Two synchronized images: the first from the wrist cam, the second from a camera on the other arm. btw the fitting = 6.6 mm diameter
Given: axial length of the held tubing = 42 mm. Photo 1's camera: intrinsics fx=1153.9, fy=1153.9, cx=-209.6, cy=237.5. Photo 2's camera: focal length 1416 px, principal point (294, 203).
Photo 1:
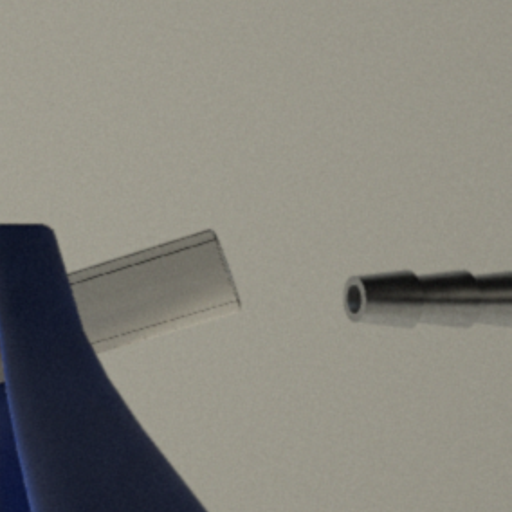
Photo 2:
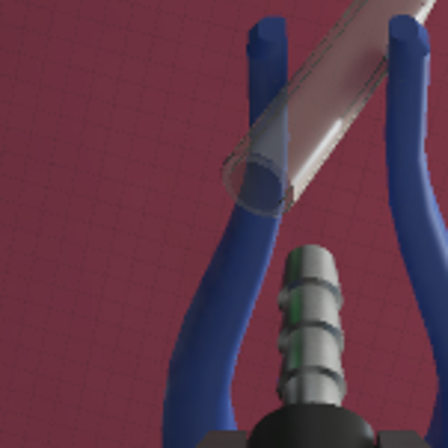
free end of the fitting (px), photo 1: (354, 299)
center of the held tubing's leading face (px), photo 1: (227, 269)
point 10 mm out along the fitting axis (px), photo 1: (264, 299)
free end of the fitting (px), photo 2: (309, 263)
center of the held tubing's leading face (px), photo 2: (256, 186)
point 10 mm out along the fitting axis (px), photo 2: (308, 204)
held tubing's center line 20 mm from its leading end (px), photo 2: (326, 94)
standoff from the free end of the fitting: 16.2 mm
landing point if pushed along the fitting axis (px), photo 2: (252, 278)
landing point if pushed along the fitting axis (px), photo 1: (378, 269)
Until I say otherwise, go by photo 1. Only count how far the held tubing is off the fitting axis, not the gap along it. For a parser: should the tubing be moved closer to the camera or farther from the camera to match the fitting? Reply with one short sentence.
It should be moved farther from the camera.
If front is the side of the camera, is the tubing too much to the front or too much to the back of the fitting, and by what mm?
Too much to the front, 5.5 mm.
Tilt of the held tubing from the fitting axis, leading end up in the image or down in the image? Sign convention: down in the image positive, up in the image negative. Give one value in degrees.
-18
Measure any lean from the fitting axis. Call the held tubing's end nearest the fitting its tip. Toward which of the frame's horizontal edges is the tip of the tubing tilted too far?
Toward the top edge
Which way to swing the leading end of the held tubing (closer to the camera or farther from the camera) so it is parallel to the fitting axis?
farther
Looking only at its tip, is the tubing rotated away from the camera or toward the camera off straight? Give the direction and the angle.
Toward the camera, 18°
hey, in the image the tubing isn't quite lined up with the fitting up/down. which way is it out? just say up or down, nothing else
up
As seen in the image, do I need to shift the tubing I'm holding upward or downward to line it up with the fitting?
downward
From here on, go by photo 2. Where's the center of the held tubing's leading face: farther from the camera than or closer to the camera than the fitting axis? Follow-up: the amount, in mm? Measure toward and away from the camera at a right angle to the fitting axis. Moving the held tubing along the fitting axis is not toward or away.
2.3 mm farther
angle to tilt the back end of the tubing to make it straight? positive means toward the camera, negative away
-2°
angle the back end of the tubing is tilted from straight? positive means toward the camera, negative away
+2°
